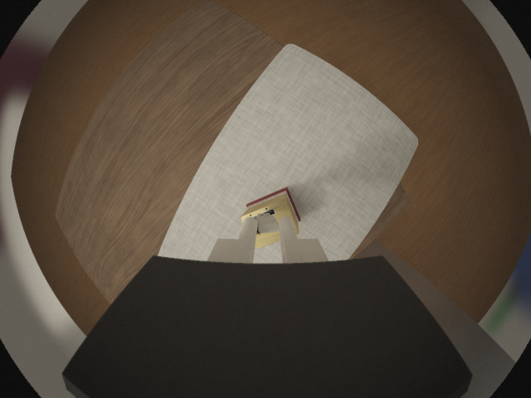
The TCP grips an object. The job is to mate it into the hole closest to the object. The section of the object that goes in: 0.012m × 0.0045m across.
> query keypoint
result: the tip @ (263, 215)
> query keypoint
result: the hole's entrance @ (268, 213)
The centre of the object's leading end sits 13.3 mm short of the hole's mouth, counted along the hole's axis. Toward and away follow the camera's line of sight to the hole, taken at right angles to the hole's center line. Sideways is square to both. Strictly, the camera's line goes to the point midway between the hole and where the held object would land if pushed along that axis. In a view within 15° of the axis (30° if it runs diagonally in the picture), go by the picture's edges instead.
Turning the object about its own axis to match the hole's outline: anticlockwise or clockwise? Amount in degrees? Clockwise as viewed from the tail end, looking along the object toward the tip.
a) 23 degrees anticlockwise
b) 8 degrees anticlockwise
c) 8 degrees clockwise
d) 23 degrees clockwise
a

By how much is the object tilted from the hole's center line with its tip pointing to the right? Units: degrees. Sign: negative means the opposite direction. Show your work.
Tip at (263, 215)
30 mm back along its center line: (268, 226)
If it were straight, that would be at (259, 225)
The difference has a component of 8.6 px to the right
At about 1.18 px/mm, that's 8.6 / 1.18 = 7.3 mm
Its tail end leans asin(7.3 / 30) = 14° that way, so its tip points to the left
So: -14
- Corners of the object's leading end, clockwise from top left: (257, 213), (269, 213), (269, 217), (257, 217)
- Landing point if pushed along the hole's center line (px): (265, 212)
